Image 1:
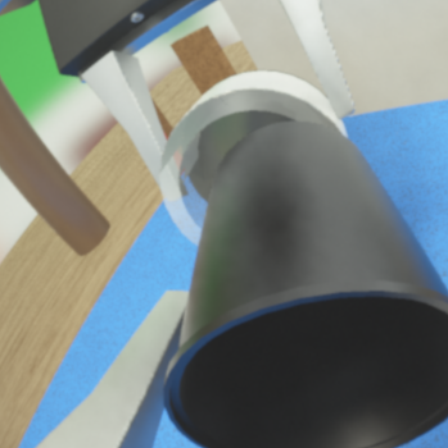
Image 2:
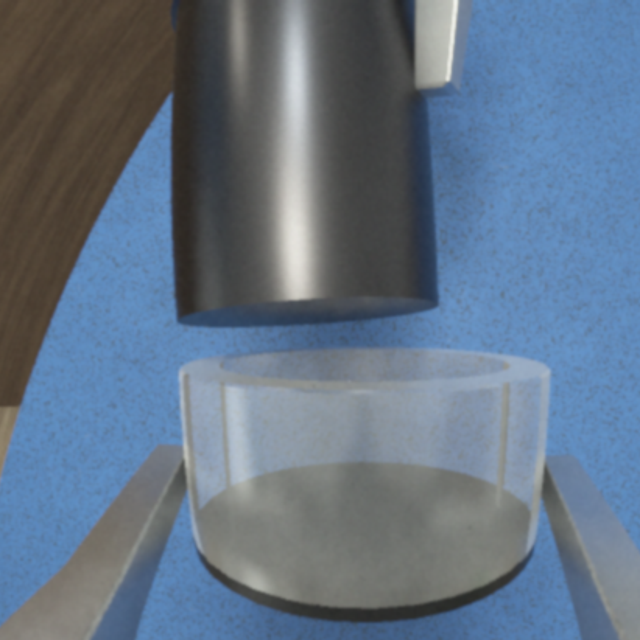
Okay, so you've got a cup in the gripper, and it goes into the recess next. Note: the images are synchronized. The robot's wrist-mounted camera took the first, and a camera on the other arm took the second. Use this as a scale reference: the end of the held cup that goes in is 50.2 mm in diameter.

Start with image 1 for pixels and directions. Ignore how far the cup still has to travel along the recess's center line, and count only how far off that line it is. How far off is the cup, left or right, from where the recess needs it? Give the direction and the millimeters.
12.1 mm right
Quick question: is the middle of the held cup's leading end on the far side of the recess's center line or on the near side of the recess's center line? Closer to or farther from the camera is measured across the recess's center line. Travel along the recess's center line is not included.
near side
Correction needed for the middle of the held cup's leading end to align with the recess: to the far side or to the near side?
far side
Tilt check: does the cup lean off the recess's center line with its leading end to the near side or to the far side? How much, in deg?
2° to the near side
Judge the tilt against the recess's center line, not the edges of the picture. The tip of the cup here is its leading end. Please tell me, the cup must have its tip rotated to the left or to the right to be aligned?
To the right.
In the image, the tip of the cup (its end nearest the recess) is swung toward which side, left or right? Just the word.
left
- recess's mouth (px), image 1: (256, 187)
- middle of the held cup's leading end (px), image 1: (293, 197)
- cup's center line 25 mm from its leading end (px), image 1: (302, 247)
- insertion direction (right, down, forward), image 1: [-0.04, -0.54, 0.84]
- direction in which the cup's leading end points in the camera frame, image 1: [-0.14, -0.58, 0.80]
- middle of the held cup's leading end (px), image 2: (307, 315)
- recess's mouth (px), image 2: (364, 360)
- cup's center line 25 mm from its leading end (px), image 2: (302, 192)
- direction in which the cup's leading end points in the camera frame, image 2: [0.06, 1.00, 0.03]
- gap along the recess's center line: 8.3 mm
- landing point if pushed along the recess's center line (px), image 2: (308, 357)
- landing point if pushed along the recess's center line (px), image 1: (293, 186)
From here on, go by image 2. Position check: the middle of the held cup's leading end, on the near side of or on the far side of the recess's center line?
far side
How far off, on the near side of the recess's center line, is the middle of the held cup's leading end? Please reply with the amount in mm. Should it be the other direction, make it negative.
-6.1
